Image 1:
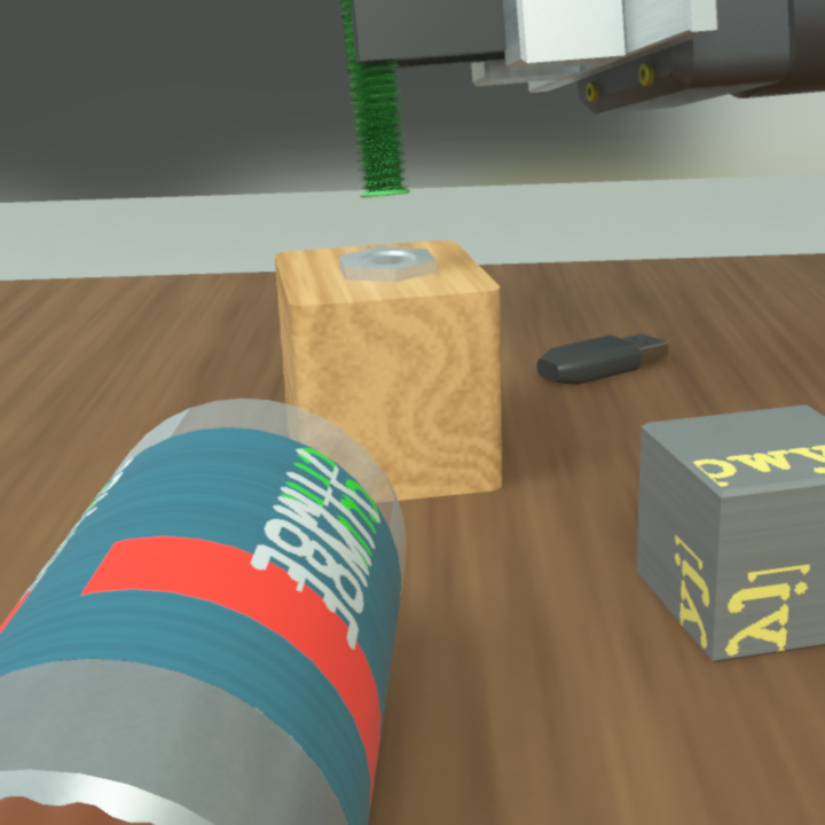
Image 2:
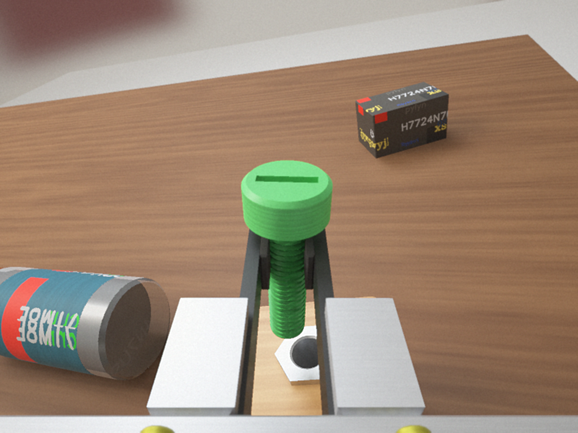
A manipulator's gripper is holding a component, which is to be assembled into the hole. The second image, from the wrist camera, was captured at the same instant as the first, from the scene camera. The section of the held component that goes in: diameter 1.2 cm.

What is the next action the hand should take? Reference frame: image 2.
Tilt the component's top 11 degrees left, pivoting on its tip. Shift the component 4 mm right and 2 mm to the near side. Then guide it straight in.
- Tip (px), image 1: [385, 195]
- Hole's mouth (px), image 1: [386, 257]
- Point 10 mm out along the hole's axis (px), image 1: [384, 215]
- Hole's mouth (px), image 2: [308, 351]
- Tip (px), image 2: [287, 325]
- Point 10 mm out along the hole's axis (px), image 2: [303, 334]
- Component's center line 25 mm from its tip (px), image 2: [287, 271]
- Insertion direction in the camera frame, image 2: [0.19, 0.79, 0.59]
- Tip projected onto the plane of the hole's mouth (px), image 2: [295, 351]
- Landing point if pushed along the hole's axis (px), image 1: [388, 262]

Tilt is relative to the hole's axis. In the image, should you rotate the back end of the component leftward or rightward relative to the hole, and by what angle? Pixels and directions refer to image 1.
Rightward, 3°

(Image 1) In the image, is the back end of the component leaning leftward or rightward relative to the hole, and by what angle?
Leftward, 3°
